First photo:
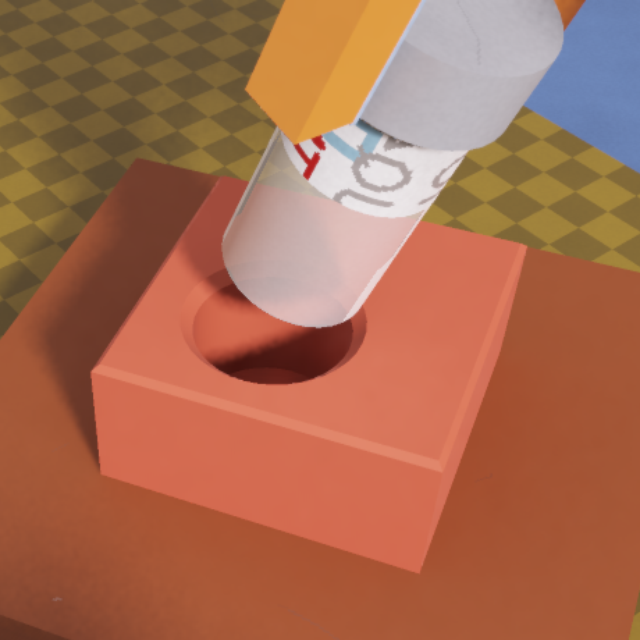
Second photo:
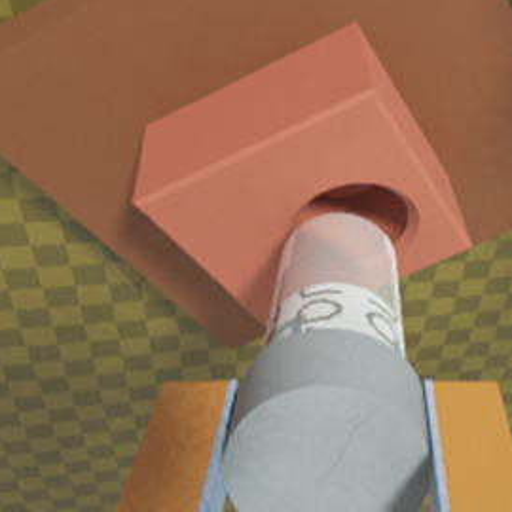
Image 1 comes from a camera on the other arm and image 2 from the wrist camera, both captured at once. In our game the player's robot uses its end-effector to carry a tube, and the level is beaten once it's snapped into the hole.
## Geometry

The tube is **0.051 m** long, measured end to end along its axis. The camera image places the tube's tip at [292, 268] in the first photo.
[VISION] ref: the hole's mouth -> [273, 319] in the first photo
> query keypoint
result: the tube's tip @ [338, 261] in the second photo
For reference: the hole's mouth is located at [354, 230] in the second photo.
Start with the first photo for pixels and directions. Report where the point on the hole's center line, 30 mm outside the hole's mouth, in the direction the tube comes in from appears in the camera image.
[282, 155]
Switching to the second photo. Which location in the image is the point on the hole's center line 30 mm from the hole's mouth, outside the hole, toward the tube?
[376, 356]
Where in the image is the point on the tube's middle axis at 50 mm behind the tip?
[327, 464]
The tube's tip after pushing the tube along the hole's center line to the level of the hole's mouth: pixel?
[334, 234]
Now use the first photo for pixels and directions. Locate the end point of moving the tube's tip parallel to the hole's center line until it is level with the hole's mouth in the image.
[290, 305]
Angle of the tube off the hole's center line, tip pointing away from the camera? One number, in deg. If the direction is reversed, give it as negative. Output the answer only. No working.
7
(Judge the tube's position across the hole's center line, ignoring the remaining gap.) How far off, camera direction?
4 mm too far from the camera.
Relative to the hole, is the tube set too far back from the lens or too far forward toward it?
Too far back from the lens, 4 mm.
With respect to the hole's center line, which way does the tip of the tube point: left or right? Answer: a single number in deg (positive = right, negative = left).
-19
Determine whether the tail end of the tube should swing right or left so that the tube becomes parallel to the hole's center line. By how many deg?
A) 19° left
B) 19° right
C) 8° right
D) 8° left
A
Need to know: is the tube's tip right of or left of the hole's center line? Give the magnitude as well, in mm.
Right, 3 mm
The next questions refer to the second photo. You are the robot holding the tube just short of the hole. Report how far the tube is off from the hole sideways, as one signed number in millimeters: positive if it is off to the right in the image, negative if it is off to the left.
-4 mm
